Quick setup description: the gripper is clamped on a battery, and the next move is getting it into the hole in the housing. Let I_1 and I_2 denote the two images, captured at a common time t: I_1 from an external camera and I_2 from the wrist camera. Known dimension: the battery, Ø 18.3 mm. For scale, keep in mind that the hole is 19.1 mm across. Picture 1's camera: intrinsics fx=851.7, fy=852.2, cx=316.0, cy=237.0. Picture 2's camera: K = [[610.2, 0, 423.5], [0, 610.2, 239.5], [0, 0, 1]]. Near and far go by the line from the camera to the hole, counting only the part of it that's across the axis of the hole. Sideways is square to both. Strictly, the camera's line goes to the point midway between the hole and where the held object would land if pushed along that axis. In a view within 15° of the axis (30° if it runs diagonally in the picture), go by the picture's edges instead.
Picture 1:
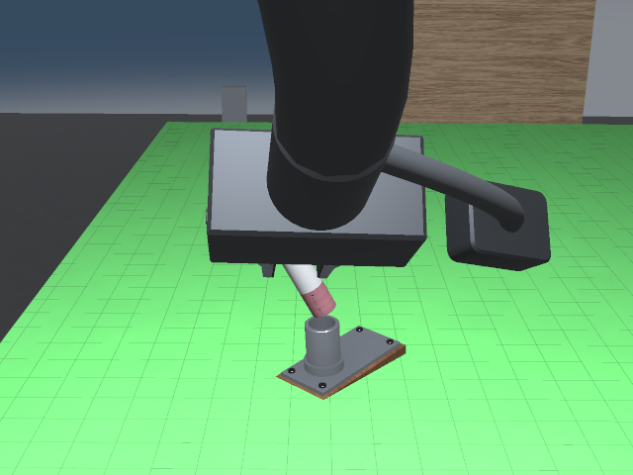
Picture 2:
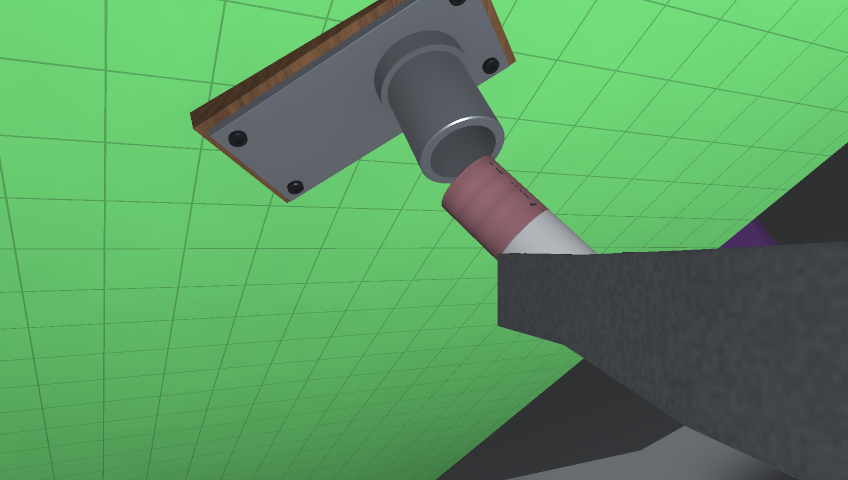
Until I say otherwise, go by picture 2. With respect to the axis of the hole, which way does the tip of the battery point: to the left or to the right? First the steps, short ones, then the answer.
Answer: Tip at (465, 181)
20 mm back along its center line: (520, 233)
If it were straight, that would be at (496, 239)
The difference has a component of 24.4 px to the right
At about 4.04 px/mm, that's 24.4 / 4.04 = 6.0 mm
Its rear end leans asin(6.0 / 20) = 17° that way, so its tip points to the left
Answer: left
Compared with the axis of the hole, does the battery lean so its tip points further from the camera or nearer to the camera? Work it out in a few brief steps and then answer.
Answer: If it were straight, the battery would be seen about 54° from end-on
It's seen about 73° from end-on
Its rear end leans 73 - 54 = 19° further from the camera, so its tip points nearer to the camera
Answer: nearer
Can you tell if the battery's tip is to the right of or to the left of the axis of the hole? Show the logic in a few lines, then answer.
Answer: Tip at (465, 181), hole at (463, 152)
Gap along the axis ≈ 9.1 mm
Pushed straight in, it lands at (453, 157)
Its miss has a component of 11.4 px to the left
Scale that way ≈ 3.72 px/mm
Offset = 11.4 / 3.72 = 3.1 mm
Answer: left
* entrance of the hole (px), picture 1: (321, 323)
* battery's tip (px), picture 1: (324, 310)
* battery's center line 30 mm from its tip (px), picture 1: (304, 275)
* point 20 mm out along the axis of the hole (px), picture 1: (320, 297)
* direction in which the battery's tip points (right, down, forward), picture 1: [0.47, 0.81, 0.34]
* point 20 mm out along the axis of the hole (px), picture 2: (493, 206)
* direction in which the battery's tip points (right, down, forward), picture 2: [-0.68, -0.68, 0.28]
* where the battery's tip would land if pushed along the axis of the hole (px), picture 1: (325, 321)
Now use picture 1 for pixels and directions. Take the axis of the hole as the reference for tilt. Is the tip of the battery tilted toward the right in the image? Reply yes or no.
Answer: yes
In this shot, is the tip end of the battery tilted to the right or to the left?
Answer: It's tilted to the right.
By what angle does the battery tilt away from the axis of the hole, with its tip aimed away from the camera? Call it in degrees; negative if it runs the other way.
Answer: -1
